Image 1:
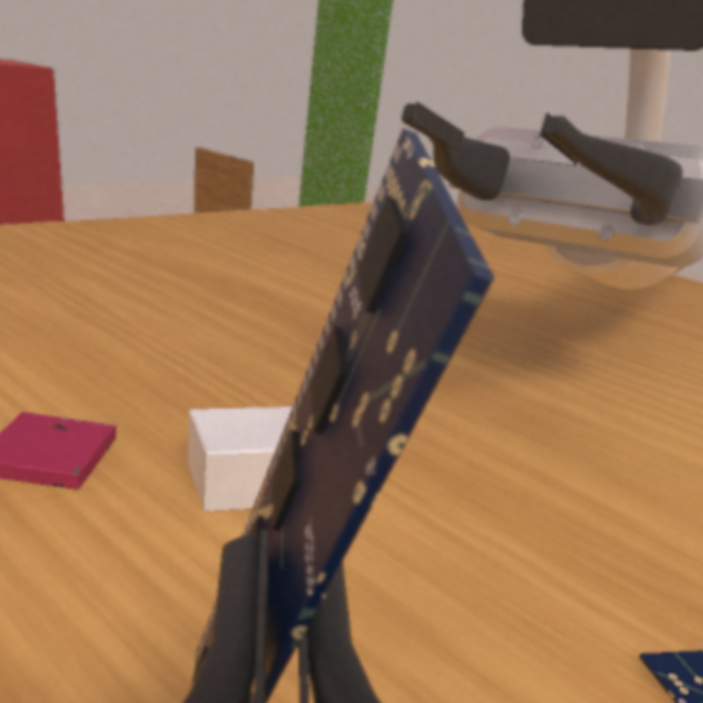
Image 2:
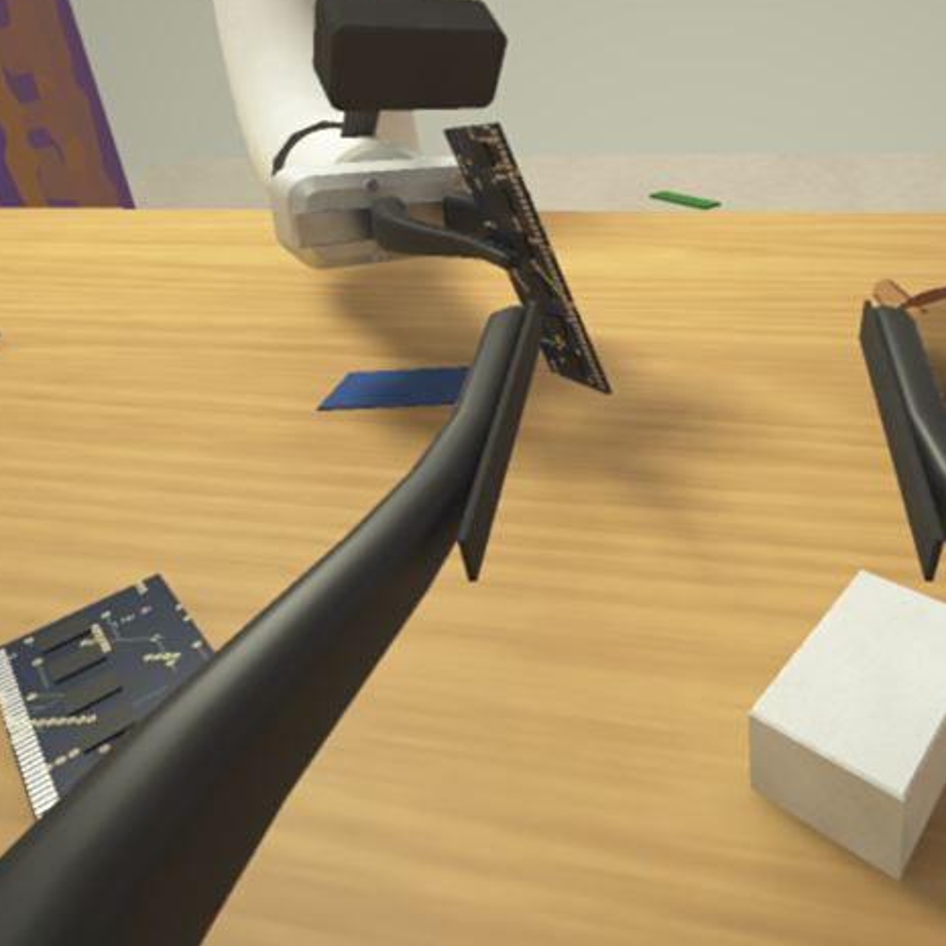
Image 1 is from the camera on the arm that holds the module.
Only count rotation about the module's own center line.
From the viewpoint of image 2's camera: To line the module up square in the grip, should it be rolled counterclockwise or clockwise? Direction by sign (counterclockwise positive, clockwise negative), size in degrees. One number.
-19
